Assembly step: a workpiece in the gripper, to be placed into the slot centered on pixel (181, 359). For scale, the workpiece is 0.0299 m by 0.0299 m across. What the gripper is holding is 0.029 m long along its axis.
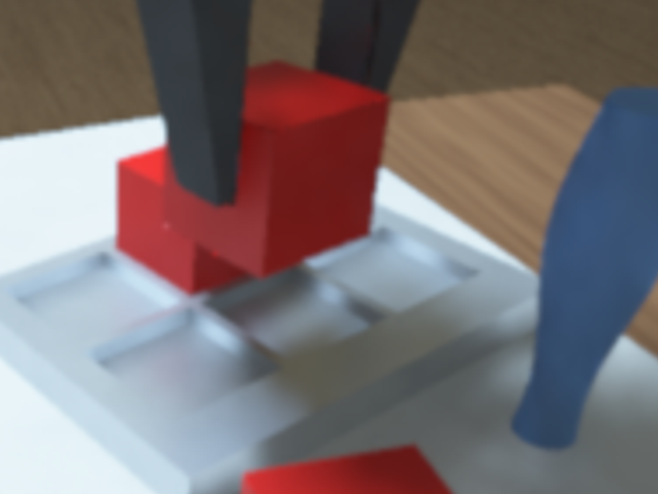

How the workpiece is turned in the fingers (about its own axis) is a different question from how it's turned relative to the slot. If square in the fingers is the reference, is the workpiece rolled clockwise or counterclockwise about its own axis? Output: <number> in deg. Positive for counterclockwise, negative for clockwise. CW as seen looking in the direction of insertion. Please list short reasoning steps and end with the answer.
Across its bottom, its midline runs from (216, 206) to (317, 257)
Square in the fingers, that would run from (216, 206) to (317, 257)
So it's rolled about 0°
=> 0
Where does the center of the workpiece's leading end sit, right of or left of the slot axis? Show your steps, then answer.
Bottom at (264, 230), slot at (181, 359)
Gap along the axis ≈ 26.8 mm
Pushed straight in, it lands at (253, 339)
Its miss has a component of 69.9 px right
Scale that way ≈ 4.61 px/mm
Offset = 69.9 / 4.61 = 15.2 mm
=> Right
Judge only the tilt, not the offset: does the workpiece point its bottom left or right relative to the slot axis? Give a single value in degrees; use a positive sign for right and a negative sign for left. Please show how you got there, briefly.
Bottom at (264, 230)
20 mm back along its center line: (272, 136)
If it were straight, that would be at (274, 137)
The difference has a component of 1.2 px left
At about 5.24 px/mm, that's 1.2 / 5.24 = 0.2 mm
Its top leans asin(0.2 / 20) = 1° that way, so its bottom points right
=> +1
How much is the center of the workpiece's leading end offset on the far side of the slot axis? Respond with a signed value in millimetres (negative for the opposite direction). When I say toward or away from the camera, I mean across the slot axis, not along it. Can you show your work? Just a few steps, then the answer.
Bottom at (264, 230), slot at (181, 359)
Gap along the axis ≈ 26.8 mm
Pushed straight in, it lands at (253, 339)
Its miss has a component of 25.5 px farther from the camera
Scale that way ≈ 2.57 px/mm
Offset = 25.5 / 2.57 = 9.9 mm
=> +9.9
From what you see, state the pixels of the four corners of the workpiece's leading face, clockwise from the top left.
(161, 224), (267, 188), (370, 236), (261, 280)
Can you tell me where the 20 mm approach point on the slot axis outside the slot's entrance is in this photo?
(185, 279)
